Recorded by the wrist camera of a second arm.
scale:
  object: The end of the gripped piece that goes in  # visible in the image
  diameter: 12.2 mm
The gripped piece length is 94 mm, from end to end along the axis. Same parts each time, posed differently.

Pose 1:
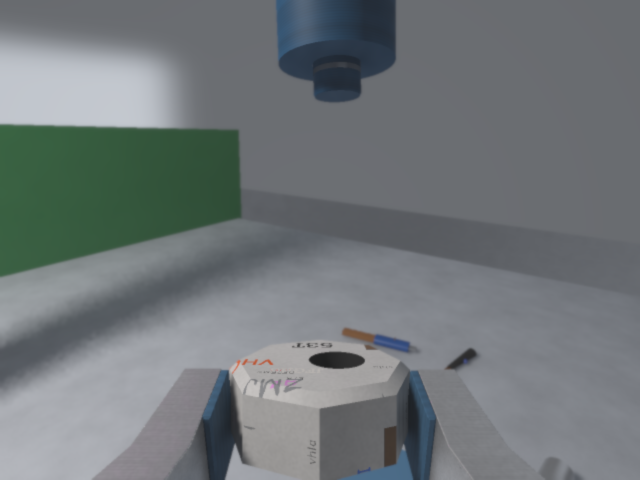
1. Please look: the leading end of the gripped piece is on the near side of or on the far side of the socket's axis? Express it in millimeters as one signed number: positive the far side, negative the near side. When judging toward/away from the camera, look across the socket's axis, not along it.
3

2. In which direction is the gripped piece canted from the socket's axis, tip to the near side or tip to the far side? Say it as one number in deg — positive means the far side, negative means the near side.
7.3
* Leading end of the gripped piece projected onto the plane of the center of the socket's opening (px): (336, 356)

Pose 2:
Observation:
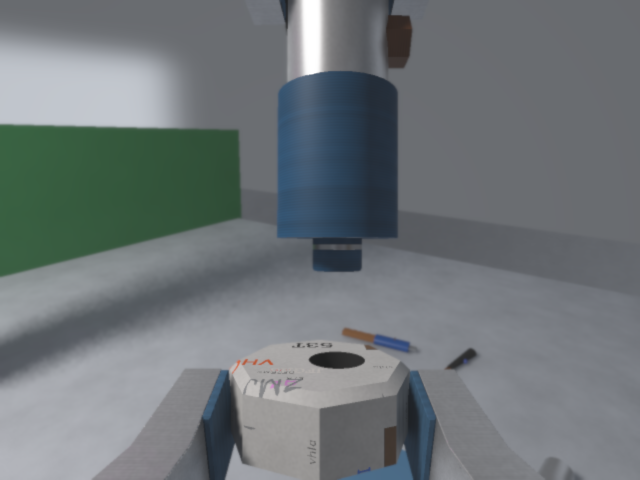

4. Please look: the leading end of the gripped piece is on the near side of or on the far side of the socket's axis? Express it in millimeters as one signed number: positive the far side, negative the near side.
0

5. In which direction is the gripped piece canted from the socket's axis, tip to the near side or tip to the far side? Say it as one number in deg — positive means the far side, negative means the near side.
0.0

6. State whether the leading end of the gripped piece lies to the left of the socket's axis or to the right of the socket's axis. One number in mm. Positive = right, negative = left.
0
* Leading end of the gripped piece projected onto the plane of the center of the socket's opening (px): (336, 359)

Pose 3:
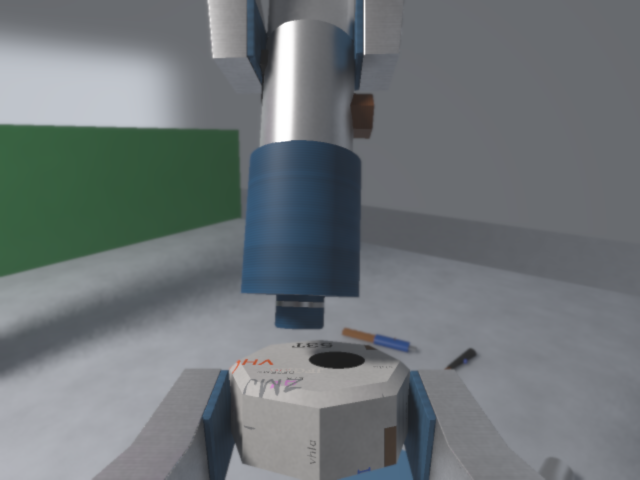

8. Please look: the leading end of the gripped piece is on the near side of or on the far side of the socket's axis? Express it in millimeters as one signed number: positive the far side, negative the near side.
1

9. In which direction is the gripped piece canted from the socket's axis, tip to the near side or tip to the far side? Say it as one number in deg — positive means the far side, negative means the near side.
-8.6

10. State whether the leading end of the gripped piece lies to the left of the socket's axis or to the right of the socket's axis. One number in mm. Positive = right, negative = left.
-9
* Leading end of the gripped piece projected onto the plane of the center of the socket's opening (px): (299, 358)

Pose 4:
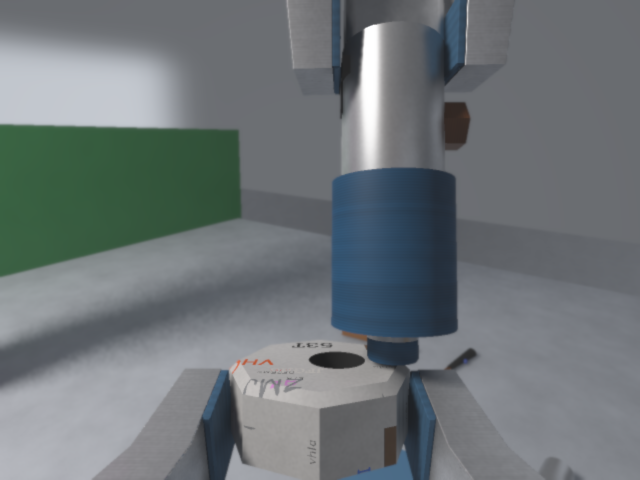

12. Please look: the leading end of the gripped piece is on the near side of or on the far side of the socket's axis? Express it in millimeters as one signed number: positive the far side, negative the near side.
-1

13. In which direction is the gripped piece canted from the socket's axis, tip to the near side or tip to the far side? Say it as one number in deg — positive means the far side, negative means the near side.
-2.5

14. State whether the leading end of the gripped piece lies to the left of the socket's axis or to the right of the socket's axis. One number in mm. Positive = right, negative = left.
13
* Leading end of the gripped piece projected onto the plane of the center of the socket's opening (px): (392, 362)

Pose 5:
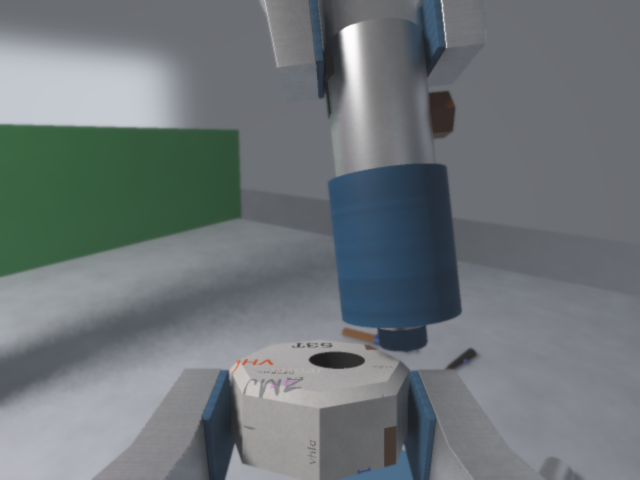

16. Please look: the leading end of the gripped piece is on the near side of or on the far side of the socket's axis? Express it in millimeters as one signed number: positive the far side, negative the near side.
5

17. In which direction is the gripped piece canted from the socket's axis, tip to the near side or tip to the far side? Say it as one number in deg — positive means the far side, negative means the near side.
1.7

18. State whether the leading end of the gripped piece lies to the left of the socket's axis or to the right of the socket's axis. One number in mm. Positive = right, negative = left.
16
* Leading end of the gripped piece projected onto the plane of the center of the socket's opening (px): (403, 356)

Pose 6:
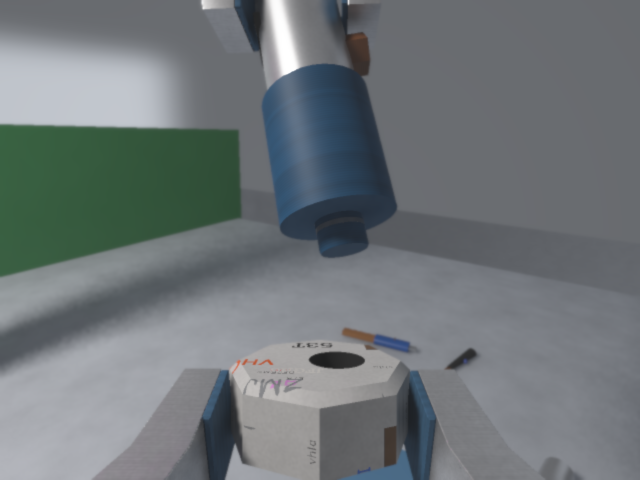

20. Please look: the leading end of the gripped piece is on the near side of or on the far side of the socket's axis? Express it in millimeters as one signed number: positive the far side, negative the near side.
-1

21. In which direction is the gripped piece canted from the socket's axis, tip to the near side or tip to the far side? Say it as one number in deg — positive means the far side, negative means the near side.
-15.8

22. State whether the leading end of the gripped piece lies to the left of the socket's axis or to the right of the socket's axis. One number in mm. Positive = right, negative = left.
2
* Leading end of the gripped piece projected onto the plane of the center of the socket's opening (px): (344, 361)

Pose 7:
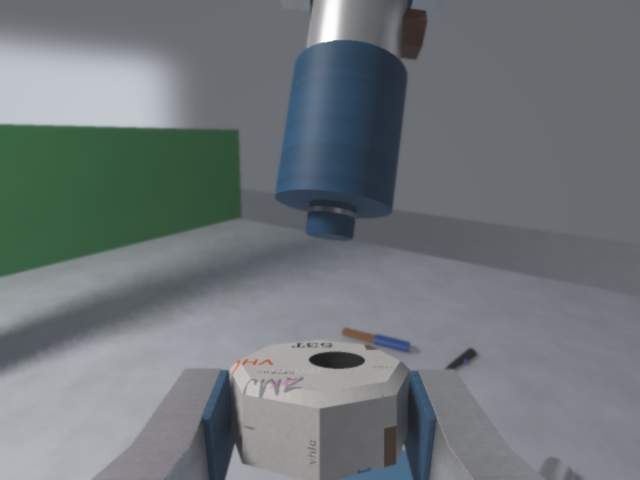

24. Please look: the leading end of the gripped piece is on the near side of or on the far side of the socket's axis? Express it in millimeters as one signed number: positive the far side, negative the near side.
1

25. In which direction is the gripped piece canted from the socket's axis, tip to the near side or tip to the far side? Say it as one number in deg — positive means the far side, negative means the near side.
-5.9

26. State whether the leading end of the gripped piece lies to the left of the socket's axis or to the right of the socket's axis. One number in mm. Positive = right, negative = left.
-2
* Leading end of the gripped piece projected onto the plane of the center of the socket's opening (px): (328, 358)

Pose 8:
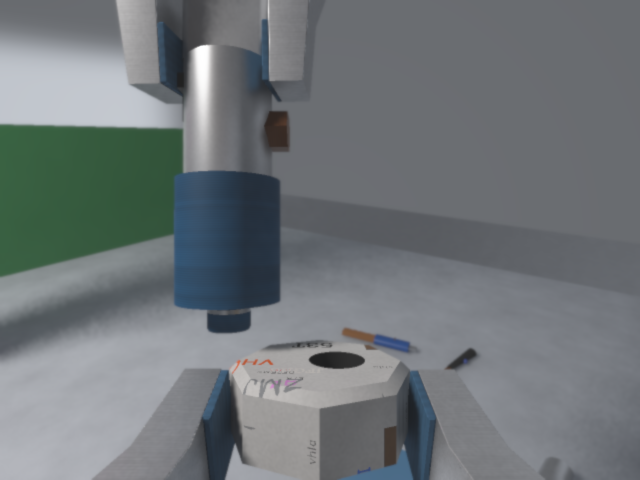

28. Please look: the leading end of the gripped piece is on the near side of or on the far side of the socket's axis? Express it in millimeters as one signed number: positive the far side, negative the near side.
19

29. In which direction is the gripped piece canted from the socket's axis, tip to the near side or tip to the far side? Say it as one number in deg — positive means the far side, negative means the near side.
0.0

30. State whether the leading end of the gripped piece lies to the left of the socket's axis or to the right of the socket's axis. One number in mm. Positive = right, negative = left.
-28
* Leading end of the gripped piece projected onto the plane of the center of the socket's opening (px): (229, 342)
